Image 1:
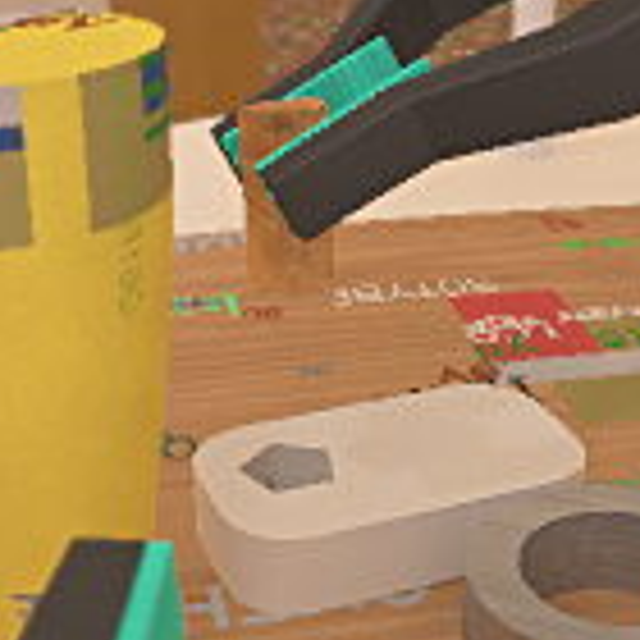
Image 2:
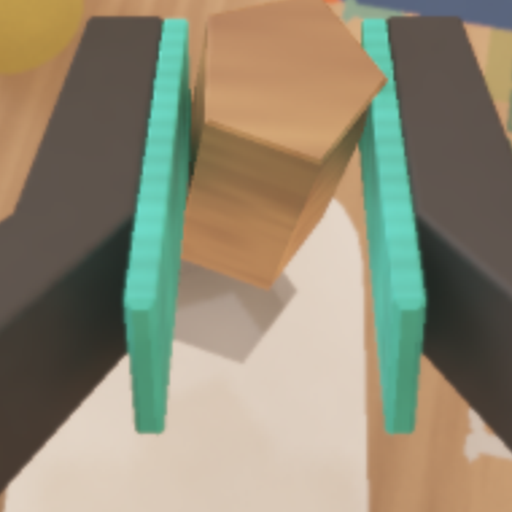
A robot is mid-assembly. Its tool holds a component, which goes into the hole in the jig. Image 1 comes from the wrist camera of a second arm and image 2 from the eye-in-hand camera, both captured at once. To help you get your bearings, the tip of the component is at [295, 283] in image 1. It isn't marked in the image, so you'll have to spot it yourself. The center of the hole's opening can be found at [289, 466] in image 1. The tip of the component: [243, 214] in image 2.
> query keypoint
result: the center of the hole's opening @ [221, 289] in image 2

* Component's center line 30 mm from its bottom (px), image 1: [285, 104]
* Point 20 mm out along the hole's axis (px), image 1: [285, 363]
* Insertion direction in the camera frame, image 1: [-0.02, 0.86, 0.50]
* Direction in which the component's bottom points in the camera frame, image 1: [0.03, 0.92, 0.39]
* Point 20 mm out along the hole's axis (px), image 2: [214, 228]
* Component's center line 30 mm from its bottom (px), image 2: [288, 71]
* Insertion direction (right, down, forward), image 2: [0.00, 0.55, 0.83]
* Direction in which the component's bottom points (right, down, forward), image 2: [-0.14, 0.54, 0.83]
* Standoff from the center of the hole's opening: 32.6 mm
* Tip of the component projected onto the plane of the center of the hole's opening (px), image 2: [248, 317]
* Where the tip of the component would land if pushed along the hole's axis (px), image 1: [299, 454]
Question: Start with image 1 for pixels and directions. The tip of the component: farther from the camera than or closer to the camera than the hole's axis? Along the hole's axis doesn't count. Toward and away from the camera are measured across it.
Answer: Farther
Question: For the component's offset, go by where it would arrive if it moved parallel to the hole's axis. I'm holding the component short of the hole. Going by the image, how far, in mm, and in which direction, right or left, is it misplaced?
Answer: 2.0 mm, right
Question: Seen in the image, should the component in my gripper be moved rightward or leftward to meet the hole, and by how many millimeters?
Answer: Leftward, 2.0 mm
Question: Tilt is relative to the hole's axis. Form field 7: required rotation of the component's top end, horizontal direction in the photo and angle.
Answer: Right, 2°
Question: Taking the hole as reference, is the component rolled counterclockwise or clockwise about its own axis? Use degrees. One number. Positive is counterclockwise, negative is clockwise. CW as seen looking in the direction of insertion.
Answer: +1
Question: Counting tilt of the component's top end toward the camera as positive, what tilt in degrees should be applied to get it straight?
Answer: 7°
